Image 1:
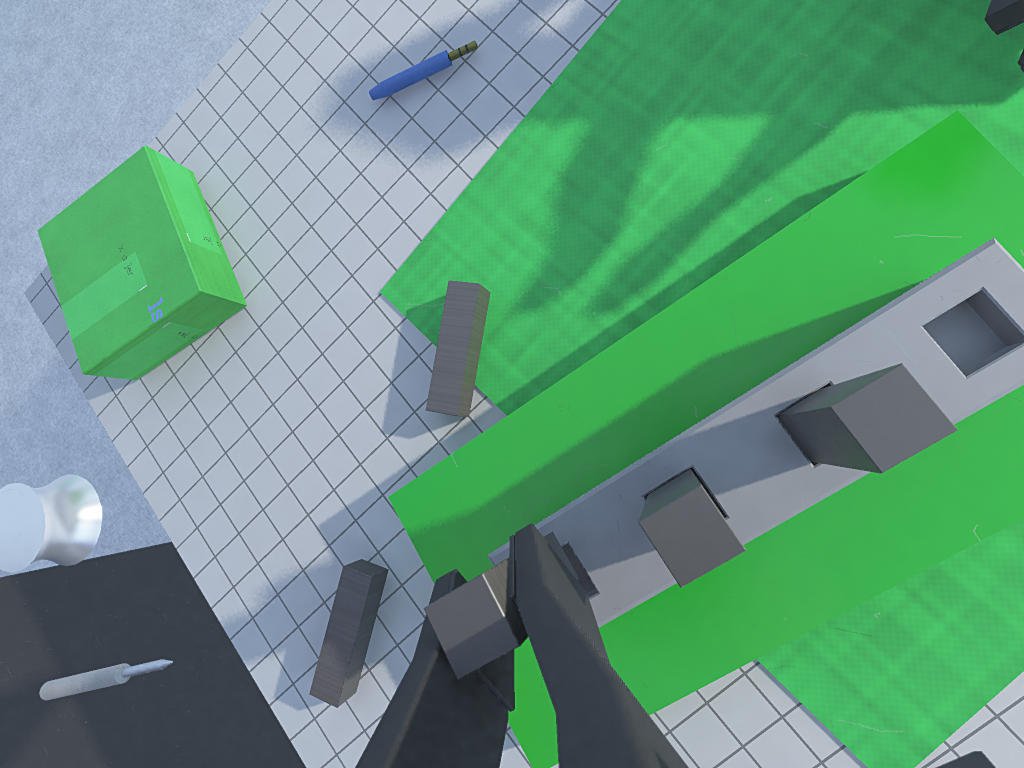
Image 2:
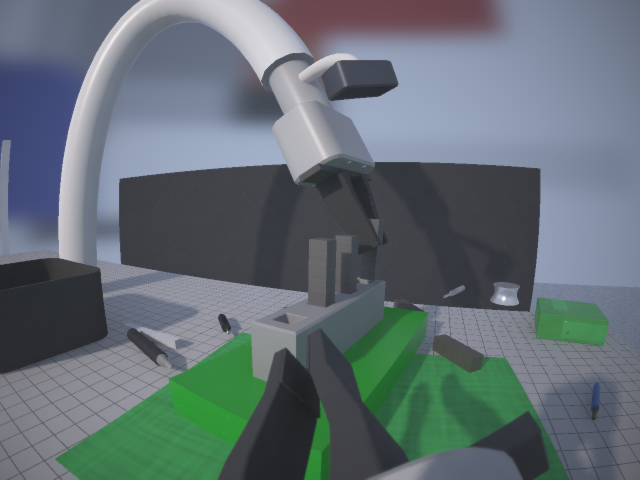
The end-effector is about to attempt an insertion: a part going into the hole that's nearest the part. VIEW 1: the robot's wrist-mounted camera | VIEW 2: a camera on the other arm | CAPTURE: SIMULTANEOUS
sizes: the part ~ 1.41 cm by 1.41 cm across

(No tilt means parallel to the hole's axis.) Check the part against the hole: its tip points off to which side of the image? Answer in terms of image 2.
Left

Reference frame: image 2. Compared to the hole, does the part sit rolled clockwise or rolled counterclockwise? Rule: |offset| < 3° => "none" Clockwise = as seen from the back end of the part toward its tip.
none

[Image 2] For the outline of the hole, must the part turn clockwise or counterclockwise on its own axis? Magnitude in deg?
Counterclockwise, 1°

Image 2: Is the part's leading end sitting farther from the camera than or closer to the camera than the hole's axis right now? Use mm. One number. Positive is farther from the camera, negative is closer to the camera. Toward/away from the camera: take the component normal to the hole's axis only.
-2

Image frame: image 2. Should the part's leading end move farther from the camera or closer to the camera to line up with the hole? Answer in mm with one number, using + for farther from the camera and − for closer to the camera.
2

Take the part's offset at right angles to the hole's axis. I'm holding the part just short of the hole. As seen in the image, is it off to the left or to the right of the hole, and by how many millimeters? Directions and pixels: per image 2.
To the right, 6 mm

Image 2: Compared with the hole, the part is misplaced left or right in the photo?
Right
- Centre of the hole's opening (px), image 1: [559, 581]
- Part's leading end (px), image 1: [544, 566]
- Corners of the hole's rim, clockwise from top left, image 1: [523, 570], [567, 543], [597, 593], [551, 619]
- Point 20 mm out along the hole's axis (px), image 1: [544, 601]
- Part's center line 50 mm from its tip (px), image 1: [480, 618]
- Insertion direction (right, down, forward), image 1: [0.28, 0.09, 0.96]
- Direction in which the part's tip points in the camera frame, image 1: [0.31, 0.11, 0.95]
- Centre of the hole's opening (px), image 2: [363, 281]
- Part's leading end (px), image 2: [369, 278]
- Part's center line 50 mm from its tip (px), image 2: [374, 224]
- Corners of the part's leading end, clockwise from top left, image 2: [359, 278], [365, 276], [379, 278], [374, 280]
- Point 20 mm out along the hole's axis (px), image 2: [364, 260]
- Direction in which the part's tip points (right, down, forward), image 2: [-0.06, 0.99, 0.11]
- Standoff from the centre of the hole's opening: 4 mm
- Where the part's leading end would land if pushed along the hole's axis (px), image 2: [369, 282]
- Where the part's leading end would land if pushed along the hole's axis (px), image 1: [547, 563]

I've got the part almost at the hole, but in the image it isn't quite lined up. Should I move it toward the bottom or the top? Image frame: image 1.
bottom

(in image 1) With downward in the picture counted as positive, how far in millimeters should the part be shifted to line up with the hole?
+5 mm
